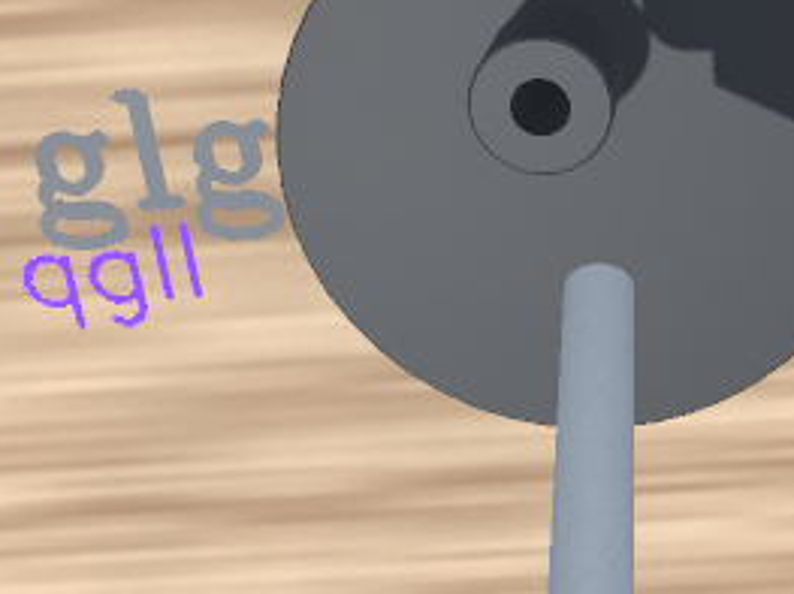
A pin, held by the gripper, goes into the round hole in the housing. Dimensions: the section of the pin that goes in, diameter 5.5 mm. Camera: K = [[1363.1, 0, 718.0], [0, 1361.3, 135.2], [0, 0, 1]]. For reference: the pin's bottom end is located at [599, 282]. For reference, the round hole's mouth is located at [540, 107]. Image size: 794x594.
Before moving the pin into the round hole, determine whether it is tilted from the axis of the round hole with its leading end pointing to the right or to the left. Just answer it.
Left

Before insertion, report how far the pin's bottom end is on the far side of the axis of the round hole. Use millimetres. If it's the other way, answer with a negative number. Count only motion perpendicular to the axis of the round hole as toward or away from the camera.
+1.9

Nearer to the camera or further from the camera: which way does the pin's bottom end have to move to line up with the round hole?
Nearer

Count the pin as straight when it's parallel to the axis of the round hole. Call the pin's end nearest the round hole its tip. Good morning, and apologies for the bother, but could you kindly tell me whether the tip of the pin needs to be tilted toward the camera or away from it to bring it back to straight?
Away

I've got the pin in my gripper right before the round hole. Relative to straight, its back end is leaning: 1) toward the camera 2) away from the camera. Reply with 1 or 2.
2

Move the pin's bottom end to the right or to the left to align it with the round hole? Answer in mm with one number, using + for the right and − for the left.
-9.3

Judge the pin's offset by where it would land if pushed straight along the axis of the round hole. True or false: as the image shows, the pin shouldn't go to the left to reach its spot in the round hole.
False

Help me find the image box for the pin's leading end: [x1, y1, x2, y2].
[572, 264, 625, 300]

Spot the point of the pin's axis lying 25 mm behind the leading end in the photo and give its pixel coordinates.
[591, 559]

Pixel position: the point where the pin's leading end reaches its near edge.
[606, 264]

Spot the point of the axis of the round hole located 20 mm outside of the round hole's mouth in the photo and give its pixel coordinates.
[509, 183]

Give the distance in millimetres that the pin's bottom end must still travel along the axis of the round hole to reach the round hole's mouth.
29.5 mm

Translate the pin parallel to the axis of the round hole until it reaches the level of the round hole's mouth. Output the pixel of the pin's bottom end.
[625, 152]
